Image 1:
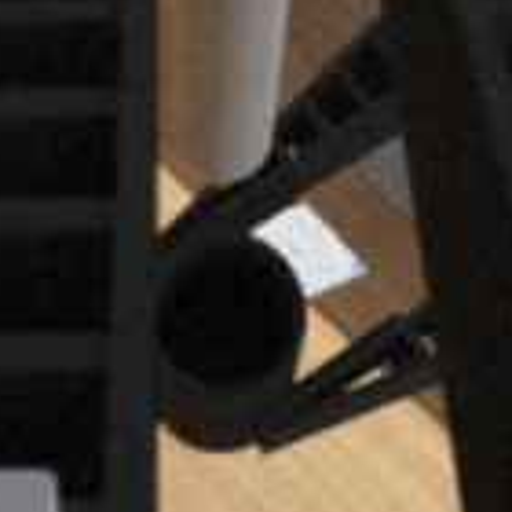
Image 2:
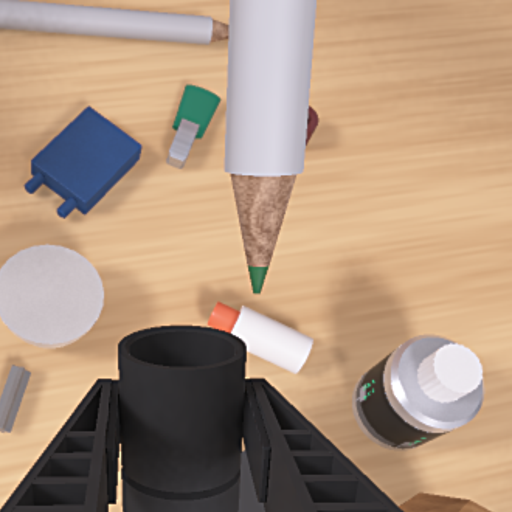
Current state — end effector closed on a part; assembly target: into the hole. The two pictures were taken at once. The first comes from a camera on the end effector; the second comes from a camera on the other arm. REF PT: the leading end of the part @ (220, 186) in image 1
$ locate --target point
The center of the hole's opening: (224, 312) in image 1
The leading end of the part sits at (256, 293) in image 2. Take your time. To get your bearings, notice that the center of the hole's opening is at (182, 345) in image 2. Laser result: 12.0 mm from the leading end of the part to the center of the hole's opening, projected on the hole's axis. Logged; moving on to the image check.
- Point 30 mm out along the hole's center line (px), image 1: (229, 248)
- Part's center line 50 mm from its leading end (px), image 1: (229, 43)
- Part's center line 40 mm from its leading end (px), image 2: (271, 28)
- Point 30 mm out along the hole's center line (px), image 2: (184, 178)
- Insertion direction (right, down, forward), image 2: [0.01, 0.91, 0.41]
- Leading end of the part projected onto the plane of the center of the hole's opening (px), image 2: (253, 359)
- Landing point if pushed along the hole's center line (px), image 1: (218, 214)
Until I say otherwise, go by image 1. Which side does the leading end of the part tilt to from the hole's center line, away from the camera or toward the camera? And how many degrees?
0°
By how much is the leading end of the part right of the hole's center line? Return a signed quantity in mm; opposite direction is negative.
-1.9
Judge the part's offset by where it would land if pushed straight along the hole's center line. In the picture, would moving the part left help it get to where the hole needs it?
No
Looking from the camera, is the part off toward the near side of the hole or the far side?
Far side
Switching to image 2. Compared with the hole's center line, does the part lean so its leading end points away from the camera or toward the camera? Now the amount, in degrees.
0°
